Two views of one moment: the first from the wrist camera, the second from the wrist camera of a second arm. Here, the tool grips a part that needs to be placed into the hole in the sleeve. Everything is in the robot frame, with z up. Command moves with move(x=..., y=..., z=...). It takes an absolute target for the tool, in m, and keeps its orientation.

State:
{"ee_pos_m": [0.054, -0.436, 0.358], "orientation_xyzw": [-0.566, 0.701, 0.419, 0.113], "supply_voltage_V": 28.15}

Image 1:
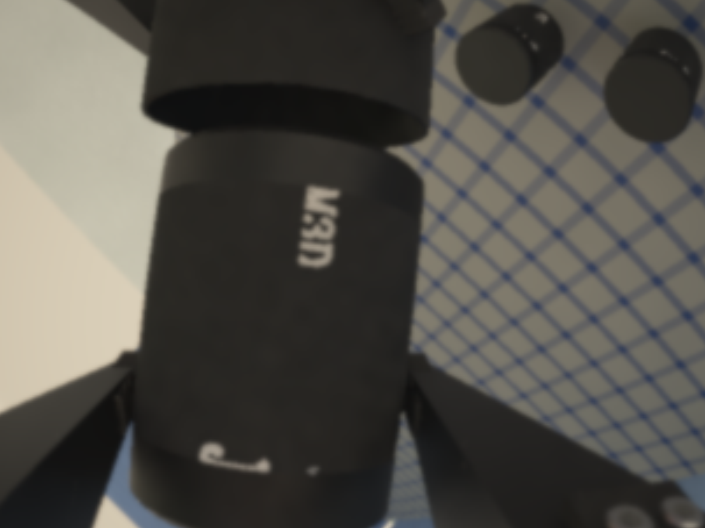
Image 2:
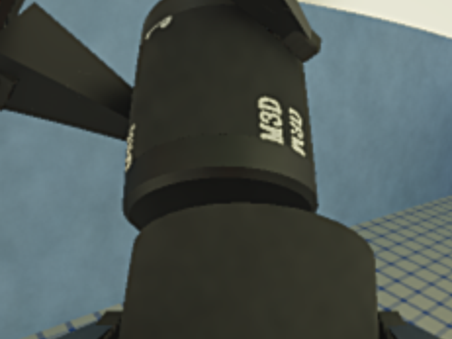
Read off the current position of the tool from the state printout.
[0.054, -0.436, 0.358]
